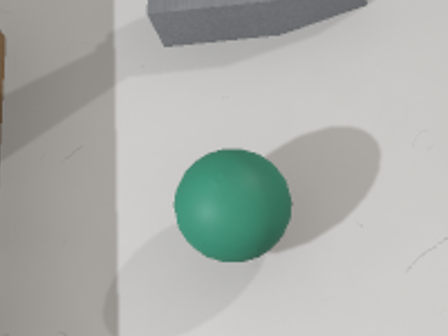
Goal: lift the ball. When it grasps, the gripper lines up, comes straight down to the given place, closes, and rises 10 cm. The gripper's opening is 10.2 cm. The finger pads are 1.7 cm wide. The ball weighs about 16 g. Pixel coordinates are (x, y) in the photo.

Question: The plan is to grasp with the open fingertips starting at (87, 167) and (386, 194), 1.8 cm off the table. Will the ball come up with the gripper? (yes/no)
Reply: yes
